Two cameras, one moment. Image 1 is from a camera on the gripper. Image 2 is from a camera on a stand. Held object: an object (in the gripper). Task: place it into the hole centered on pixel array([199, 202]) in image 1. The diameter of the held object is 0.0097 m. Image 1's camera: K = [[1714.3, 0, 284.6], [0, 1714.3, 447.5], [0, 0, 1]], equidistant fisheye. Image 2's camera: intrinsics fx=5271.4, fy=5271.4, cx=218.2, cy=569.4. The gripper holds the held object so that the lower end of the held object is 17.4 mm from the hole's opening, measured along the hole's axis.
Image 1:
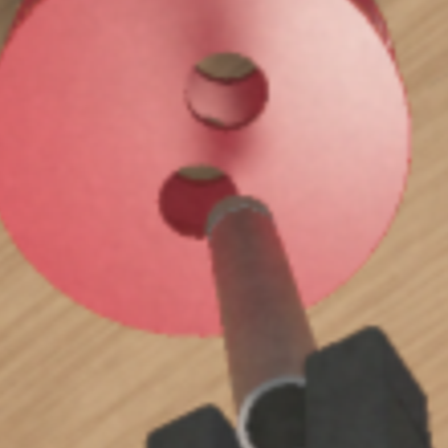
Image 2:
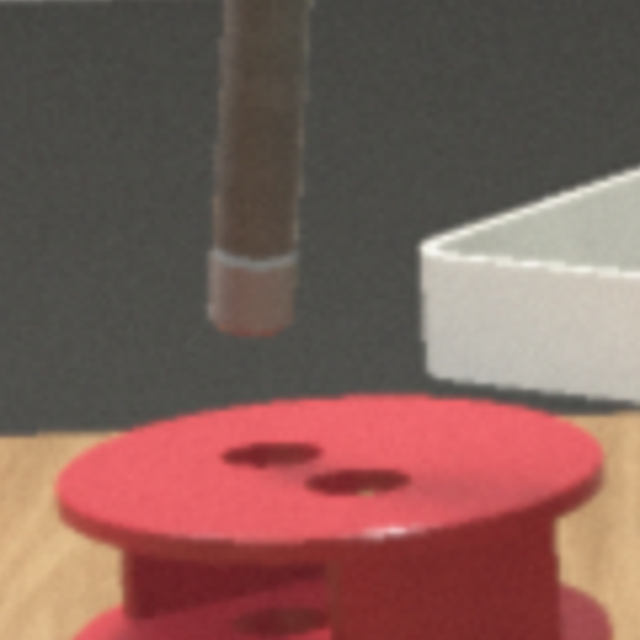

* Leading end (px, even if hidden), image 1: [240, 226]
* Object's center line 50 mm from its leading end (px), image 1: [265, 327]
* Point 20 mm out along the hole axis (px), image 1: [196, 259]
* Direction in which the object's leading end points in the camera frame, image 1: [-0.08, -0.35, 0.93]
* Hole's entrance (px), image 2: [272, 454]
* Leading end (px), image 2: [250, 323]
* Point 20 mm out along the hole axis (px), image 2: [261, 287]
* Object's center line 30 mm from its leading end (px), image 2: [263, 77]
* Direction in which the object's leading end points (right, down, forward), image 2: [-0.05, 0.90, 0.43]
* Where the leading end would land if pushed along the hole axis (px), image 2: [259, 470]
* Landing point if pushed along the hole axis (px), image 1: [239, 178]
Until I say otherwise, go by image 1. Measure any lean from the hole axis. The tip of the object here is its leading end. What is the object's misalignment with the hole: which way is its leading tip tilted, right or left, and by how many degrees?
Left, 3 degrees
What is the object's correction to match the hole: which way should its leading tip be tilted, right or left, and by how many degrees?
Right, 3 degrees
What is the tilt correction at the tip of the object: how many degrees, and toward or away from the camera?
11° toward the camera
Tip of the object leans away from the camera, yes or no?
Yes
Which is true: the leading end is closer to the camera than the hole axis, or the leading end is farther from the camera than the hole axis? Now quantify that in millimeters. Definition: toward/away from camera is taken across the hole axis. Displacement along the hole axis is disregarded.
Closer, 4 mm
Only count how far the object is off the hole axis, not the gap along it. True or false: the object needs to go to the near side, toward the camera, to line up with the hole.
False
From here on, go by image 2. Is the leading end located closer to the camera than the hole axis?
Yes
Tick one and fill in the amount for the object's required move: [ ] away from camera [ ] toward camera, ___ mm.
Away from camera, 7 mm
